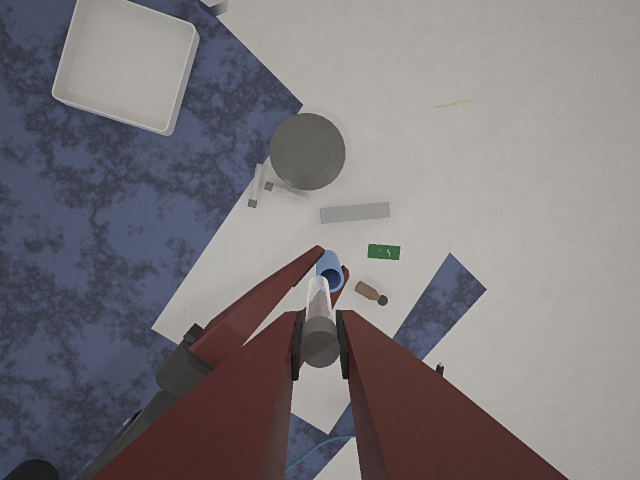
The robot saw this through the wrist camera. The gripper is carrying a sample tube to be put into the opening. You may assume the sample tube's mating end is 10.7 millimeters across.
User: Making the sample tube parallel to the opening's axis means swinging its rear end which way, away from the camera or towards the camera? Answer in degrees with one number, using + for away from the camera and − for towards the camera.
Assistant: 0

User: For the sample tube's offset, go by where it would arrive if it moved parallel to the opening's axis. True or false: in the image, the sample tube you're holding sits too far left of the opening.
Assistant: True

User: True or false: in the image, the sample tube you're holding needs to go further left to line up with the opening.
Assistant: False
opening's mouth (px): (330, 279)
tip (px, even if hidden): (318, 284)
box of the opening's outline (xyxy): [319, 268, 340, 289]
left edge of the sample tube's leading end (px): (309, 285)
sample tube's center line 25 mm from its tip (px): (318, 302)
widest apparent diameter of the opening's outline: 22 px
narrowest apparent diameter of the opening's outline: 21 px
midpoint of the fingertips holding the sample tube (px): (319, 319)
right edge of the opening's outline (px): (340, 278)
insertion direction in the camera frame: [-0.01, -0.17, 0.98]
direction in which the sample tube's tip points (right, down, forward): [-0.01, -0.17, 0.98]
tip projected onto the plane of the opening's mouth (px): (318, 280)
